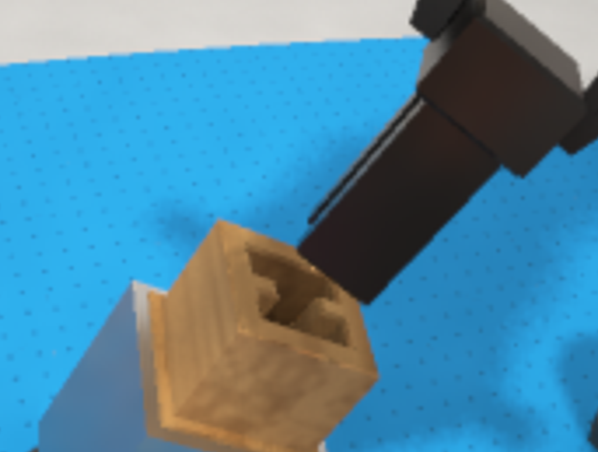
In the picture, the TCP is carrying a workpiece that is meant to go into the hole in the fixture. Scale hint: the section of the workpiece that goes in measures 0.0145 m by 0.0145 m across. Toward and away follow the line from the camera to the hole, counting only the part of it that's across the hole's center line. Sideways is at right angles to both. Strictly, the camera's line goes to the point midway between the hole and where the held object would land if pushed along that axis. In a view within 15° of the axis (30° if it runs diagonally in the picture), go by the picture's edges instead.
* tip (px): [335, 260]
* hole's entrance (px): [299, 295]
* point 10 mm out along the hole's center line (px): [332, 253]
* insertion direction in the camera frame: [-0.44, 0.65, 0.62]
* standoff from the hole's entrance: 8.2 mm
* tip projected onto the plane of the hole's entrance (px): [308, 295]
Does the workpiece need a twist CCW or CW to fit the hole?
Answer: It needs a 25° twist CCW.
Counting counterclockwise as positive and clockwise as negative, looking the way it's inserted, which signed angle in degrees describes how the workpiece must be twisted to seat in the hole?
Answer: 25°
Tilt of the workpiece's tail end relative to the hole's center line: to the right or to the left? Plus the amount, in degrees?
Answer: right, 4 degrees
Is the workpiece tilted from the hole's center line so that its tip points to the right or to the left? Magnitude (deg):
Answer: left, 4 degrees
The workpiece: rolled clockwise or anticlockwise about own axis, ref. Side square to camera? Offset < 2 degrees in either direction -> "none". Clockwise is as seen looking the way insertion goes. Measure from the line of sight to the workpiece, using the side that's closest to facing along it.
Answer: anticlockwise
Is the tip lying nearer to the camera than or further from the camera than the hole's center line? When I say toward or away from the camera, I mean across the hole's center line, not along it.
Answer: further
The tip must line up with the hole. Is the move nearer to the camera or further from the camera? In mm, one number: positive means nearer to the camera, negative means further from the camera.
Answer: 1.8
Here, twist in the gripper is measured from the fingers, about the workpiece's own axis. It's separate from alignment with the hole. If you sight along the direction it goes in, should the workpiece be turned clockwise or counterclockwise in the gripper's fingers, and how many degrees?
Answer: Clockwise, 12 degrees
